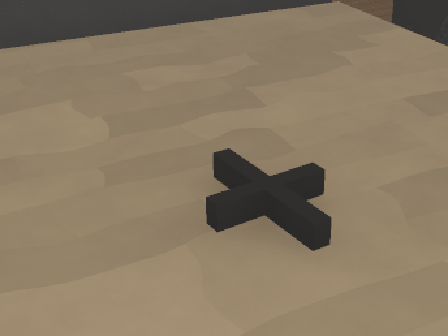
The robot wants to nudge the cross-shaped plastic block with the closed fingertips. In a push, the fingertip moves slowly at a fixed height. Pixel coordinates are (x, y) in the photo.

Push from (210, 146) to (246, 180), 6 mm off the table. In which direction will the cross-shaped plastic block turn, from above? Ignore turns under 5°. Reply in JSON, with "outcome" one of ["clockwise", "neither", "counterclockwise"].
{"outcome": "neither"}
